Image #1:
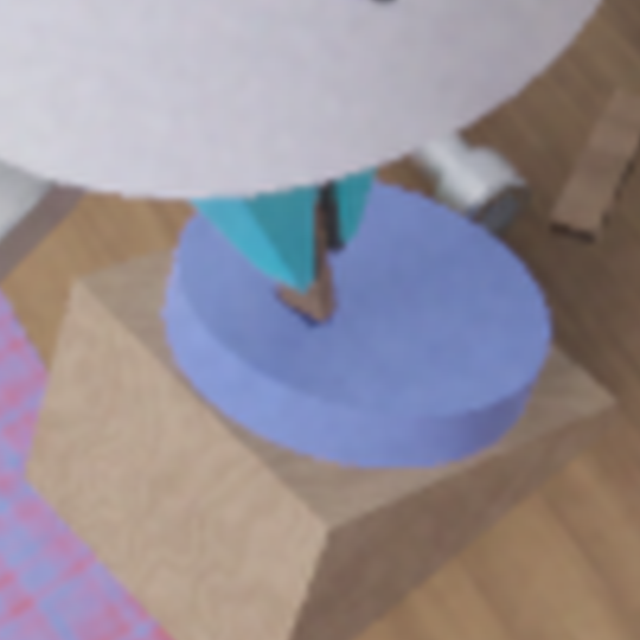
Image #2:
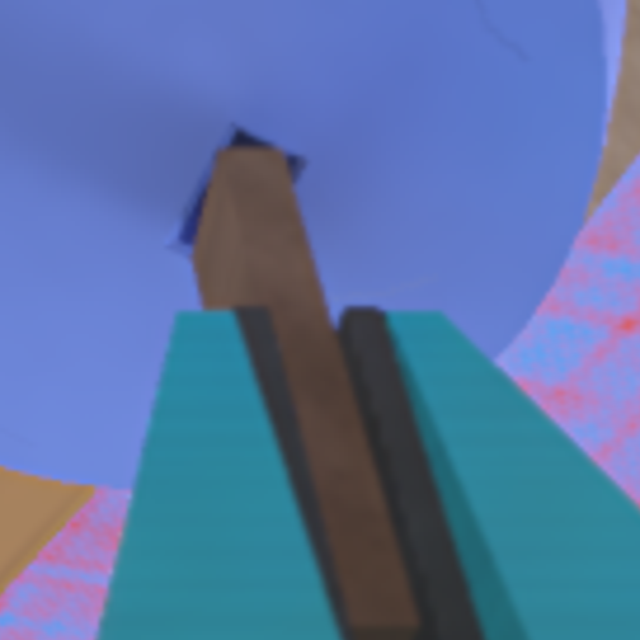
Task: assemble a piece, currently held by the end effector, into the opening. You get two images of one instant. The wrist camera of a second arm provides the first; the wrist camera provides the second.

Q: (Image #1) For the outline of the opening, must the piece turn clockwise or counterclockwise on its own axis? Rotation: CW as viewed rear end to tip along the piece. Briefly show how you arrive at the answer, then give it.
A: Across its tip, its midline runs from (302, 311) to (316, 295)
Matched to the opening, that would run from (300, 309) to (318, 296)
So it's rolled about 13° counterclockwise
=> clockwise
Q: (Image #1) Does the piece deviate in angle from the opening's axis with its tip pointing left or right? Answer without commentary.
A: right
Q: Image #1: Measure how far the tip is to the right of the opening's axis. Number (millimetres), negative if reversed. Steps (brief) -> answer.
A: Tip at (309, 303), opening at (303, 306)
Gap along the axis ≈ 1.1 mm
Pushed straight in, it lands at (307, 310)
Its miss has a component of 5.1 px right
Scale that way ≈ 7.84 px/mm
Offset = 5.1 / 7.84 = 0.7 mm
=> 0.7
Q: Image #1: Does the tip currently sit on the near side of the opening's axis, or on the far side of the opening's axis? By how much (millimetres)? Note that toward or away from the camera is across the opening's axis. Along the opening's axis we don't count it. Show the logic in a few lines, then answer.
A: Image #1: tip at (309, 303), opening at (303, 306)
Image #2: tip at (235, 204), opening at (233, 204)
Let g be the gap along the axis, d the offset away from image #1's camera, and s the offset to the right in image #1
s ≈ 0.7 mm
In image #1 it looks 0.6 mm out along the axis: 0.8 g + 0.6 d = 0.6
In image #2 it looks 0.1 mm across the axis (right is positive): -0.82 d - 0.58 s = 0.1
Solving: g = 1.2 mm, d = -0.6 mm
=> 0.6 mm to the near side
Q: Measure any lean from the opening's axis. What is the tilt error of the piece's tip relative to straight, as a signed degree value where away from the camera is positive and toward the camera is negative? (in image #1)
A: +20°
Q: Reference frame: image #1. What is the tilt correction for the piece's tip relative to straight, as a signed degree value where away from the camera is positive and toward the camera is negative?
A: -20°
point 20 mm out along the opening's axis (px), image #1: (340, 179)
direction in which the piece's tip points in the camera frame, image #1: [-0.03, 0.44, 0.90]
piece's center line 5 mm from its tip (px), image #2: (253, 278)
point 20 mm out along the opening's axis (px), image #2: (116, 468)
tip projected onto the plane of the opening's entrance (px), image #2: (240, 192)
